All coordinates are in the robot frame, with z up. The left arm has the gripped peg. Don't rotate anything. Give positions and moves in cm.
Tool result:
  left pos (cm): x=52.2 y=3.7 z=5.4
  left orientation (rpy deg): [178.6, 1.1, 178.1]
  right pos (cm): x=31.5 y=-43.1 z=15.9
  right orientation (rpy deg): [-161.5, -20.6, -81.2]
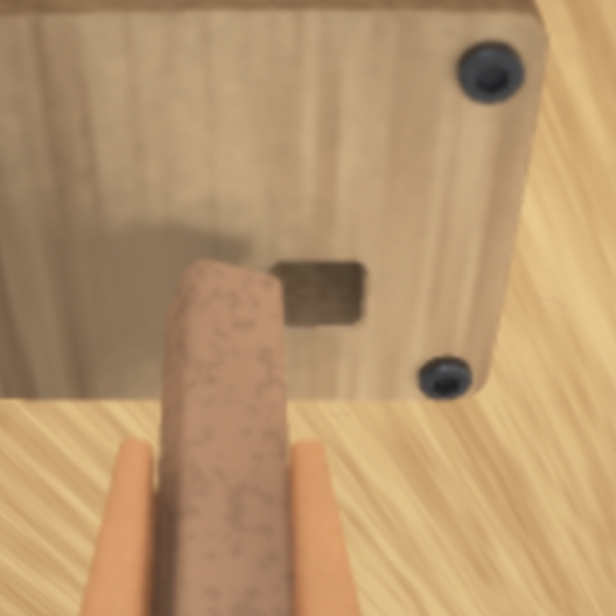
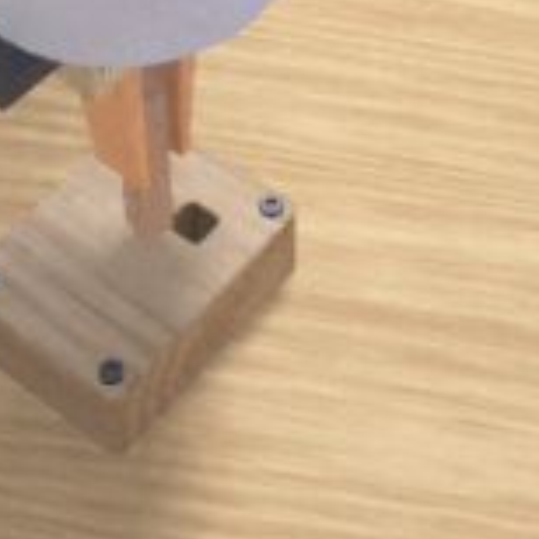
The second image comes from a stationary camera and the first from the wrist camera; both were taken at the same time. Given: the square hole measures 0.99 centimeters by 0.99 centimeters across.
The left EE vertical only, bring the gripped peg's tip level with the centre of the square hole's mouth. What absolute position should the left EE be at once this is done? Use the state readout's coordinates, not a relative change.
x=52.2 y=3.7 z=4.8

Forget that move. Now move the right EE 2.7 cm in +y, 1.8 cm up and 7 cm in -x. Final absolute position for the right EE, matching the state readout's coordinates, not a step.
x=24.5 y=-40.4 z=17.7
